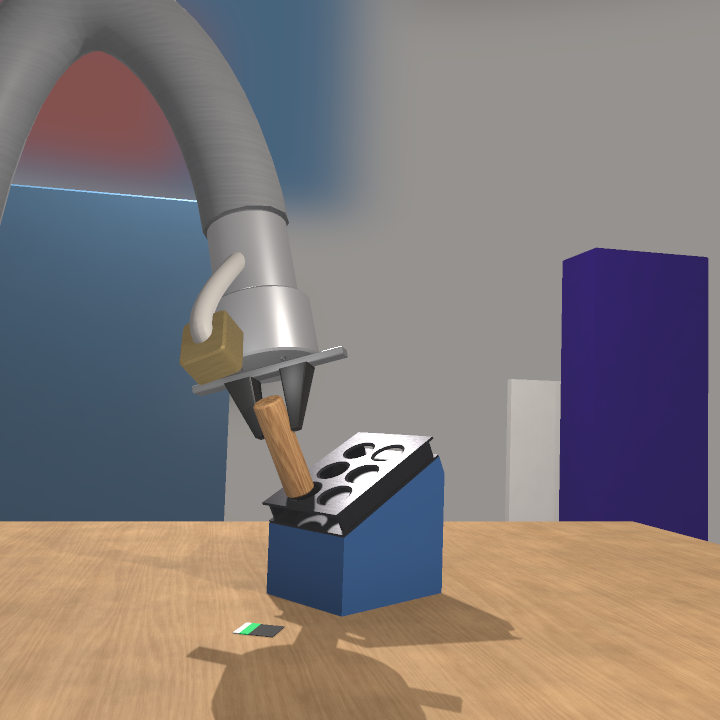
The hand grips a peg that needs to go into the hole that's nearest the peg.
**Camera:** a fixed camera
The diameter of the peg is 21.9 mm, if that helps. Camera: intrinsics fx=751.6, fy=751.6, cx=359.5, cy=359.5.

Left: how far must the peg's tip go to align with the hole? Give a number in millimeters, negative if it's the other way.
-3
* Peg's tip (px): (300, 491)
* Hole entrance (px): (305, 491)
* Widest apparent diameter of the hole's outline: 31 px
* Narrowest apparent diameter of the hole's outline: 12 px
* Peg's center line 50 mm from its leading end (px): (278, 431)
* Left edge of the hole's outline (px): (290, 496)
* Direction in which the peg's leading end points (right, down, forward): [0.30, 0.92, 0.27]
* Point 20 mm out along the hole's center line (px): (296, 467)
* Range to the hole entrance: 56.6 cm
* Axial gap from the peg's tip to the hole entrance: 1 mm
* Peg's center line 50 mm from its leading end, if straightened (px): (278, 431)
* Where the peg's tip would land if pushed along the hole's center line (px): (300, 492)
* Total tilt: 0°
